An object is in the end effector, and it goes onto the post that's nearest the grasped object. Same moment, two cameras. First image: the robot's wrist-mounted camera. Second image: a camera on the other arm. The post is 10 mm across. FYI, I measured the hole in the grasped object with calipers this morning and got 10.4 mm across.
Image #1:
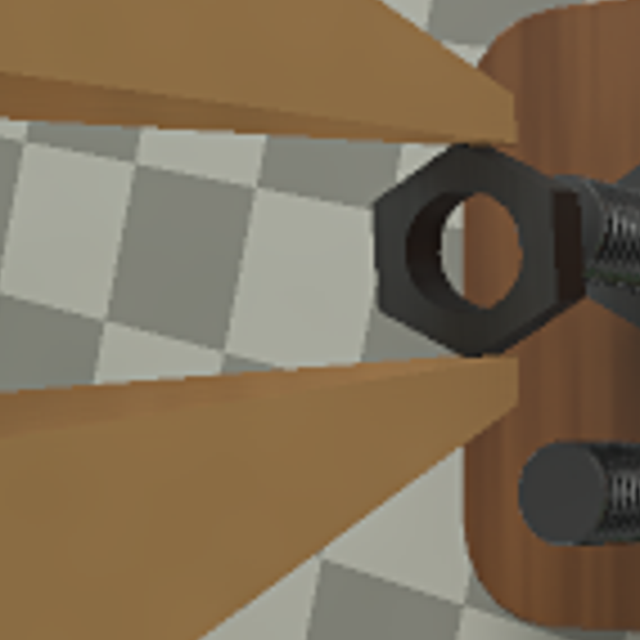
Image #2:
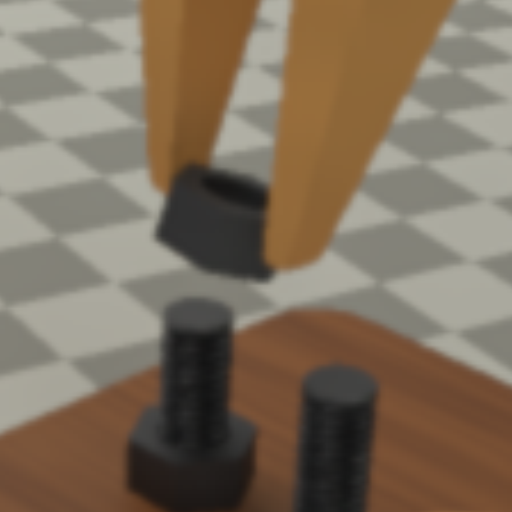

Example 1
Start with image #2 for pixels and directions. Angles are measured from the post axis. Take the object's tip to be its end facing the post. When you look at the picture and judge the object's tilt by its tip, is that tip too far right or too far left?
The tip is too far left.
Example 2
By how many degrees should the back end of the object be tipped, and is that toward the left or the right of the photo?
15°, toward the left.
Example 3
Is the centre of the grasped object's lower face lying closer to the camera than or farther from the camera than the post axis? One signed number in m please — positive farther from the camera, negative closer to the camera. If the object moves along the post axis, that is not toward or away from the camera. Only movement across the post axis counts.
-0.003
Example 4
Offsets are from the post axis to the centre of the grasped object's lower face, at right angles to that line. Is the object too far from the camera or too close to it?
Too close to the camera, by 3 mm.
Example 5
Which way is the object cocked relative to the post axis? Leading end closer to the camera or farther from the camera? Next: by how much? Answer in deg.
Closer, 5 degrees
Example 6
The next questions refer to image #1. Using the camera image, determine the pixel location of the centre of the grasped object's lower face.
(496, 249)
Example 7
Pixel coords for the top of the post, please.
(559, 225)
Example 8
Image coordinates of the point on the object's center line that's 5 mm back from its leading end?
(476, 250)
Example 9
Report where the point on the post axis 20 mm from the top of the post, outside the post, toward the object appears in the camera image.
(434, 198)
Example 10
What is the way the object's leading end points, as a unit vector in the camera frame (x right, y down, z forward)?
[0.31, -0.06, 0.95]
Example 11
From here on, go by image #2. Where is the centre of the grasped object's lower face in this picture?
(218, 252)
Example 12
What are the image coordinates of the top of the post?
(198, 312)
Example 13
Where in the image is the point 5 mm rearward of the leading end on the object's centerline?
(230, 217)
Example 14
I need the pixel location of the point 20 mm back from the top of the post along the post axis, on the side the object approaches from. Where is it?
(206, 171)
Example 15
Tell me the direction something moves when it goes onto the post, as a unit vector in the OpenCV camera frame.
[-0.11, 0.89, 0.44]
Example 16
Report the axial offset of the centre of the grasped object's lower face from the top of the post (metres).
0.010 m
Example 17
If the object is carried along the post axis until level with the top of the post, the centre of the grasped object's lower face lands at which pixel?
(214, 322)
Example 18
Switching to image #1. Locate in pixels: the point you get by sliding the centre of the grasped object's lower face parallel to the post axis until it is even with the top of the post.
(555, 260)
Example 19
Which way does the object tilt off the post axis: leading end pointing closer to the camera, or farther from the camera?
Farther
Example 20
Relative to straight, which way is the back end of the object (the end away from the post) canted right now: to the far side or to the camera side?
Camera side
